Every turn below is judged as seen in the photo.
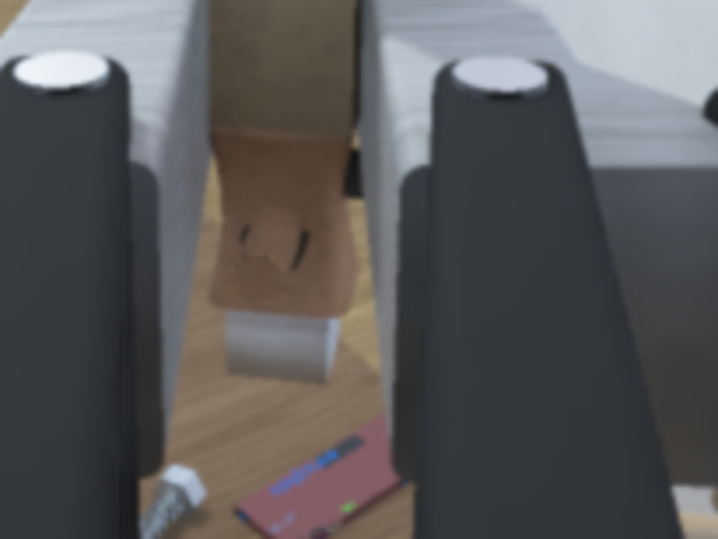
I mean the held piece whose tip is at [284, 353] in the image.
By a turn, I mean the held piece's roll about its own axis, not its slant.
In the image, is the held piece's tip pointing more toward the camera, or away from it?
away
